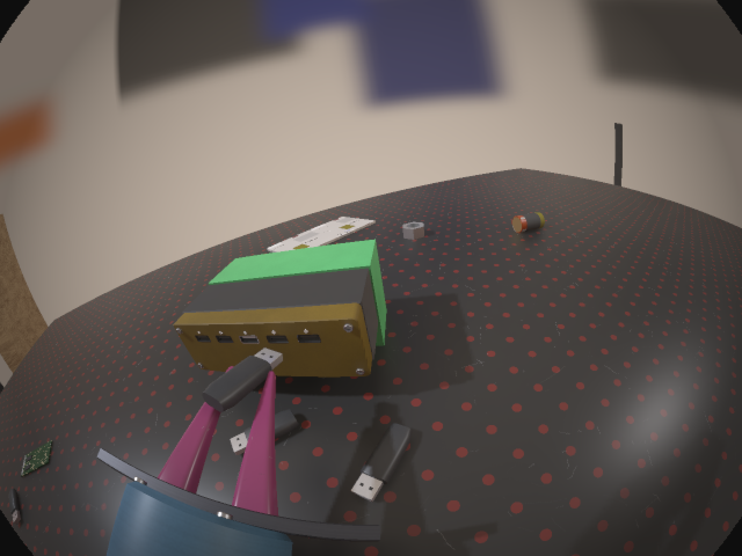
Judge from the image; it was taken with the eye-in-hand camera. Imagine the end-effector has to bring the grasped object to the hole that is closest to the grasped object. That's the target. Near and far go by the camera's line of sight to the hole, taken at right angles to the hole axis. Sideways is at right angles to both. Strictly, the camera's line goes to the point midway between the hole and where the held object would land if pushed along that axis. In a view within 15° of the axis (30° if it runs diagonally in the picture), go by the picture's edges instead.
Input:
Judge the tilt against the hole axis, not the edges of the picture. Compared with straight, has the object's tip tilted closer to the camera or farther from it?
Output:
Farther from the camera.
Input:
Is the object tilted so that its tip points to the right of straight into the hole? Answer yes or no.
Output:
yes
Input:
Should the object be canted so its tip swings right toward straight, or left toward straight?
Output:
Left
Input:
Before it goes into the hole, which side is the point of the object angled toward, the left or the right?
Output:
It's angled toward the right.
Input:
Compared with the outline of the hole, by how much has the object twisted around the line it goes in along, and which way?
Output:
Clockwise, 10°.
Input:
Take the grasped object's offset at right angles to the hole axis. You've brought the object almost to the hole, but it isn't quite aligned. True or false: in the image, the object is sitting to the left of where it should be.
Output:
False
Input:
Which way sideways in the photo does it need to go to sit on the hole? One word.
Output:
left
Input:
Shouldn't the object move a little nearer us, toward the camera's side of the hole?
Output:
No
